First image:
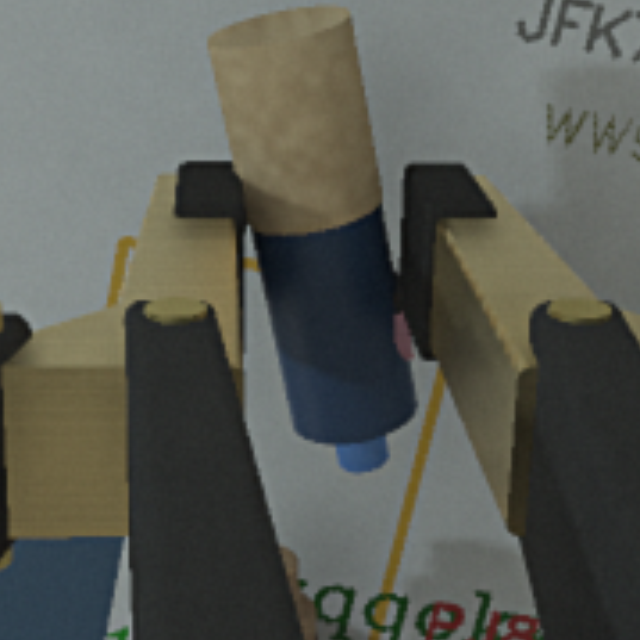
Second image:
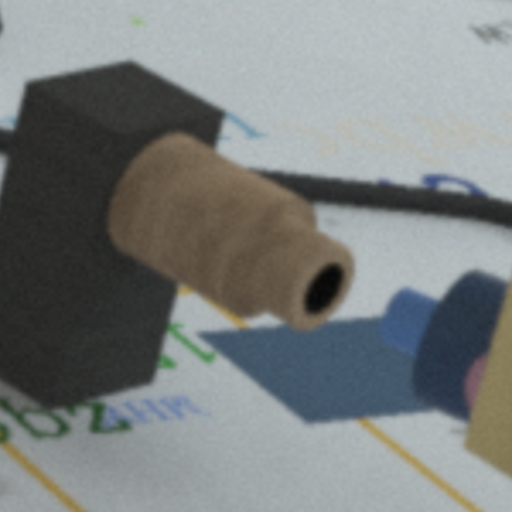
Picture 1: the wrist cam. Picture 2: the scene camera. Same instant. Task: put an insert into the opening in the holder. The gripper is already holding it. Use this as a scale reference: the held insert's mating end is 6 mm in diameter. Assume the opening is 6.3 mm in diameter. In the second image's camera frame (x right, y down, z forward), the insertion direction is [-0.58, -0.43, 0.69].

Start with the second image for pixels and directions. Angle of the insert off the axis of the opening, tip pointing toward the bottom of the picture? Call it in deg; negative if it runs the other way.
7
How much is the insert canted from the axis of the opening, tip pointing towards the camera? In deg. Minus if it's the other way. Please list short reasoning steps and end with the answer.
If it were straight, the insert would be seen about 60° from end-on
It's seen about 68° from end-on
Its rear end leans 68 - 60 = 8° further from the camera, so its tip points nearer to the camera
Answer: 8
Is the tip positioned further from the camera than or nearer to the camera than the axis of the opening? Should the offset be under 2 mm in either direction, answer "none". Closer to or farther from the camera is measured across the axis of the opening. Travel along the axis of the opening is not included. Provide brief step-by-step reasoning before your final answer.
The second image: tip at [394, 314], opening at [323, 289]
The first image: tip at [364, 460], opening at [258, 559]
Let g be the gap along the axis, d the offset away from the second image's camera, and s the offset downward in the second image
s ≈ -1.3 mm
In the second image it looks 7.1 mm out along the axis: 0.86 g + 0.51 d = 7.1
In the first image it looks 12.6 mm across the axis (right is positive): -0.9 d + 0.44 s = 12.6
Solving: g = 16.9 mm, d = -14.6 mm
Answer: nearer
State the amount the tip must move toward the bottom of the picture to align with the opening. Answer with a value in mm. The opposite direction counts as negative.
1.3
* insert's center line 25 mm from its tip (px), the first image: [325, 263]
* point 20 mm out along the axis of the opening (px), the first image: [253, 413]
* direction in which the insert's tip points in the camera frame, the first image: [0.20, 0.91, 0.37]
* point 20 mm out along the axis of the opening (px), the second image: [475, 375]
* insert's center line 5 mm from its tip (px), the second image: [440, 332]
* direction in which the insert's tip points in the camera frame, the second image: [-0.72, -0.36, 0.60]
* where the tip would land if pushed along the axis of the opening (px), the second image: [264, 240]
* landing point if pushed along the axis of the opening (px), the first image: [364, 589]
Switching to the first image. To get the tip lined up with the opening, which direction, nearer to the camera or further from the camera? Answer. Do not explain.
further
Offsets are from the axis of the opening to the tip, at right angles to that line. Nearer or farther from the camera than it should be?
nearer
